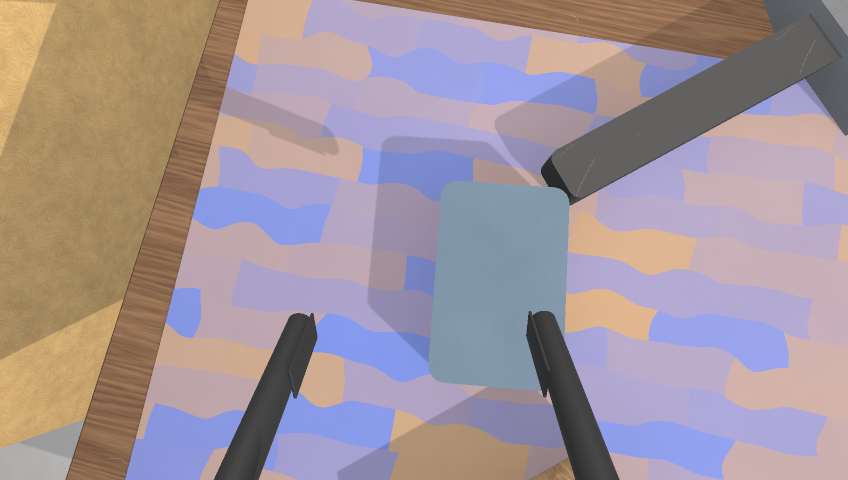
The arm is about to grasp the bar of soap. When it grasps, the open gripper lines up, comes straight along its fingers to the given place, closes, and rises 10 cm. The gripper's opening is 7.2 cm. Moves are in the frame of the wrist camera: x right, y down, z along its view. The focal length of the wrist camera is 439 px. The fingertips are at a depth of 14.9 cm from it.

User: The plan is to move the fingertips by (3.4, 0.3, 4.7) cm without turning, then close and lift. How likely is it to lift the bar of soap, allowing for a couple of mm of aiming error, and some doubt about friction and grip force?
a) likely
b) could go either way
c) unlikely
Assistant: b

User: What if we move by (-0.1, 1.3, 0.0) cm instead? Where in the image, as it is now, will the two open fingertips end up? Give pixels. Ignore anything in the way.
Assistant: (313, 364) and (524, 363)

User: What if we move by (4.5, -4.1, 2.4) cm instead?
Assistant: (442, 209) and (626, 206)

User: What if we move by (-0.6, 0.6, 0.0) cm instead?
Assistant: (299, 342) and (510, 340)

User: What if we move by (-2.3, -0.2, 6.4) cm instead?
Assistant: (301, 295) and (449, 293)

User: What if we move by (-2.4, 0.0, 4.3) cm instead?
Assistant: (285, 306) and (448, 304)

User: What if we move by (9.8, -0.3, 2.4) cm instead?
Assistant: (578, 307) and (763, 305)

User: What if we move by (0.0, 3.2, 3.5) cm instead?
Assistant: (336, 385) and (507, 384)

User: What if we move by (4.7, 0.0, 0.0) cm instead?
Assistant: (451, 325) and (664, 323)
